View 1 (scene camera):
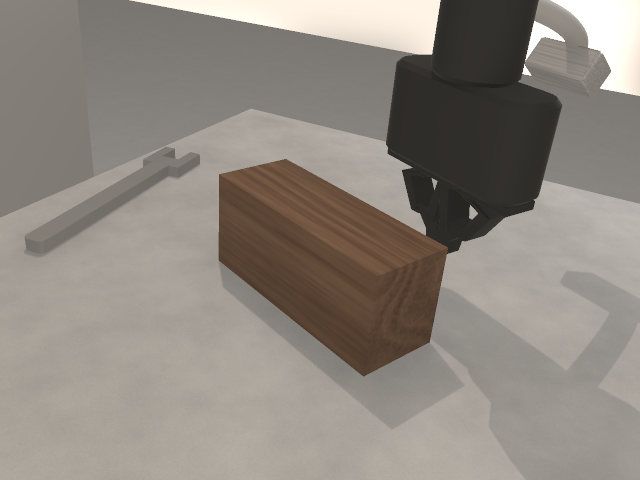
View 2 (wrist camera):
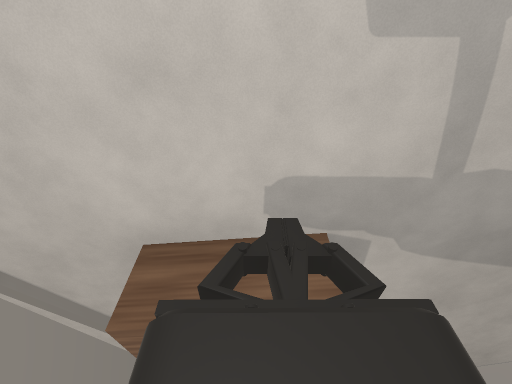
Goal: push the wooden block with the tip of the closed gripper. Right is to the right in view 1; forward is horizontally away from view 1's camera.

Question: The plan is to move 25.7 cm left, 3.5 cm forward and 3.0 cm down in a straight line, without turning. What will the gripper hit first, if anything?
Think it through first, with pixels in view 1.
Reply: Path of the gripper's tip: (441, 247) to (63, 236)
Height above the table: 3.3 cm to 0.2 cm
After 4.9 cm, a finger hits the wooden block at (378, 234).
Answer: The wooden block
